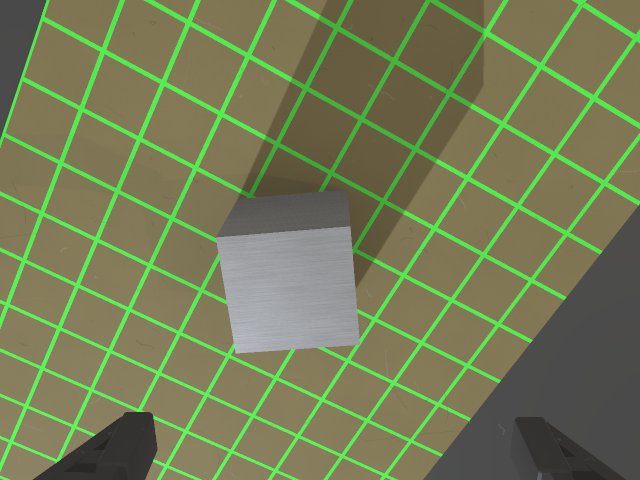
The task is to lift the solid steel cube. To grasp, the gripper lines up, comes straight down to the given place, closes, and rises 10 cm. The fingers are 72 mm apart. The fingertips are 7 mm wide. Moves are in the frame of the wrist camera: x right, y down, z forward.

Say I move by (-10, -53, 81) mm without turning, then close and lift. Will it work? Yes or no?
No
